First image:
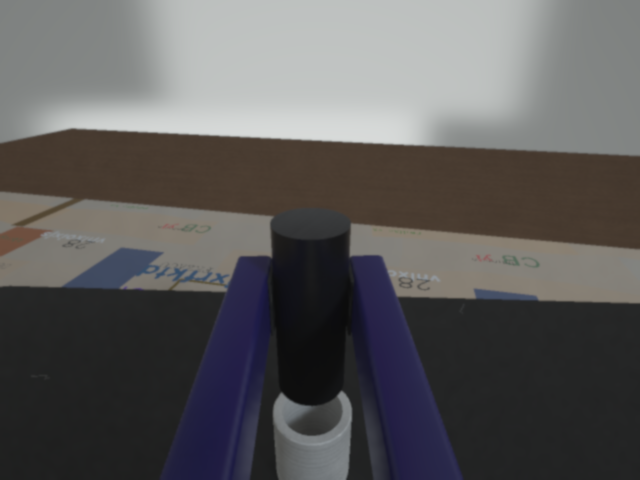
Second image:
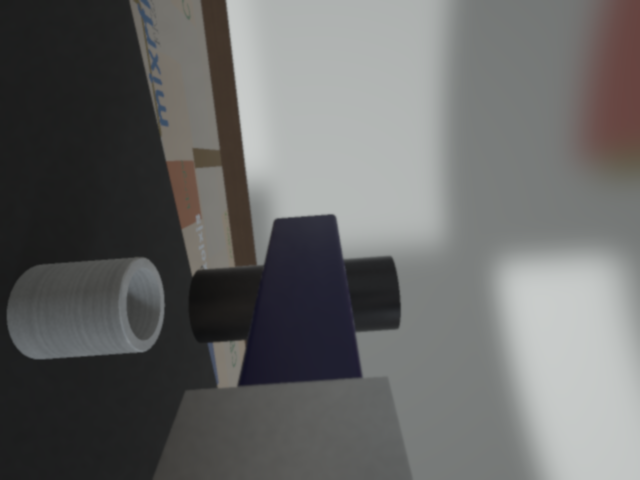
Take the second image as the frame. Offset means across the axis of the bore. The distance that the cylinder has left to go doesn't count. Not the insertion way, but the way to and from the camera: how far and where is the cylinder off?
4 mm too close to the camera
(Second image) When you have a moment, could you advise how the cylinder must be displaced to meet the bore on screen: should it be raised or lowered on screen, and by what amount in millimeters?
Raised, 2 mm
